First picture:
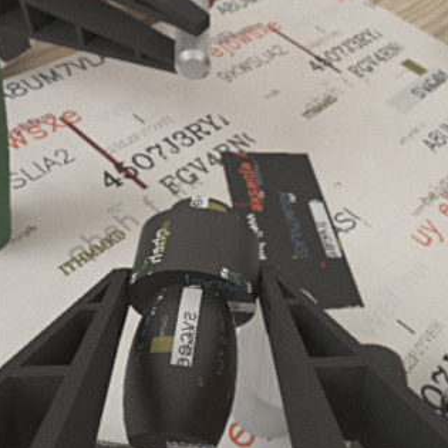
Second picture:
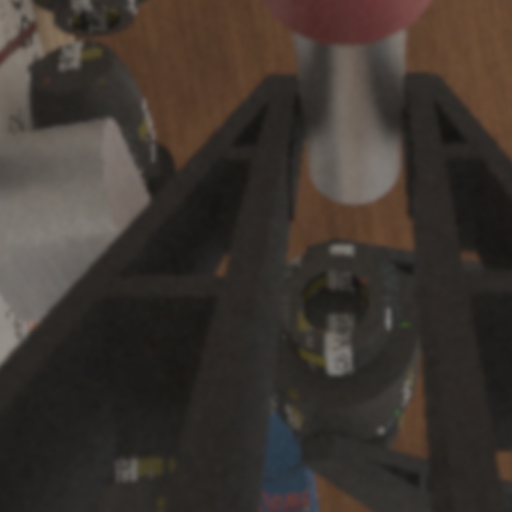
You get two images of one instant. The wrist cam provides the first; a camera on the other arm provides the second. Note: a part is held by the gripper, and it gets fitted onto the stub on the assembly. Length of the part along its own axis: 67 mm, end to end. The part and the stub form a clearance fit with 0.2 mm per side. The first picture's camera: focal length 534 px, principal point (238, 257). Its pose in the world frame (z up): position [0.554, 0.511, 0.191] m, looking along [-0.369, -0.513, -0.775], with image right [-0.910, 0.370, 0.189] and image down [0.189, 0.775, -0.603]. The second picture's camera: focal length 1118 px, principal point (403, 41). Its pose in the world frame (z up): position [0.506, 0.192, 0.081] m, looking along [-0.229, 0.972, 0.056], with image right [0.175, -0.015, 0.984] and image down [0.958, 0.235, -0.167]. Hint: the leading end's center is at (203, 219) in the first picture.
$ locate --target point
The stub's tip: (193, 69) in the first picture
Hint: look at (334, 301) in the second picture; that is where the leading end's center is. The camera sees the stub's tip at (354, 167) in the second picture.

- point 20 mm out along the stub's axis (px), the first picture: (193, 107)
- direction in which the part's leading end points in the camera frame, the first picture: [0.07, -0.81, 0.57]
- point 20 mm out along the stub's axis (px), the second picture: (356, 223)
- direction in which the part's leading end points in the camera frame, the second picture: [0.00, -0.64, -0.77]
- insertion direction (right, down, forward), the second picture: [0.02, -0.53, -0.84]
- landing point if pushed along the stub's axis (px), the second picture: (321, 151)
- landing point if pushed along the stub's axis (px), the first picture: (200, 80)
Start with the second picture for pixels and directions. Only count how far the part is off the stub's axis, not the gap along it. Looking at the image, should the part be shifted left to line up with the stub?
No
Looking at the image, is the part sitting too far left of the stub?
Yes
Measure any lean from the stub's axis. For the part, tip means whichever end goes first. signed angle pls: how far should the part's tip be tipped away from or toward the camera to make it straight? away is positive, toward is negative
-7°
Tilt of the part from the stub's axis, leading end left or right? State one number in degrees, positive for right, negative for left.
-1
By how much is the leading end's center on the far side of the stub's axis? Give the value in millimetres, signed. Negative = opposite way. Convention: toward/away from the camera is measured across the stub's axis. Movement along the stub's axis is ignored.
+3.0
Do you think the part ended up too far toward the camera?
No
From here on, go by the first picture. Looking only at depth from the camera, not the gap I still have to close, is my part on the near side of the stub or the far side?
It's on the far side.
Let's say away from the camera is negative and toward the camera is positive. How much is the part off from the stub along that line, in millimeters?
-4.9 mm
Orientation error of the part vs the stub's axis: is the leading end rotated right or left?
right
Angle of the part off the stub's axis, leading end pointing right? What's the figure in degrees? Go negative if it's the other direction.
+7
